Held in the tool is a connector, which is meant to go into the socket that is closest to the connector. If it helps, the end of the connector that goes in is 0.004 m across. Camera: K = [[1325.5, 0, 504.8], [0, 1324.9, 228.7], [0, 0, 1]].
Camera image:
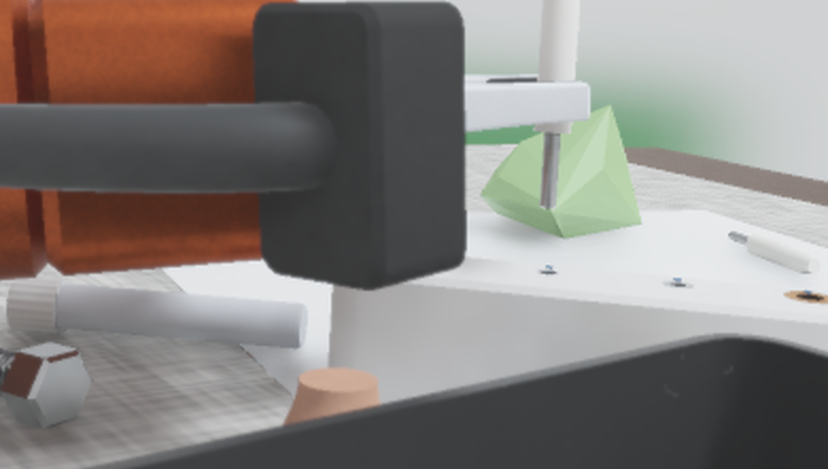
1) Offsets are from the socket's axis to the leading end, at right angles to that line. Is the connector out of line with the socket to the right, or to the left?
left
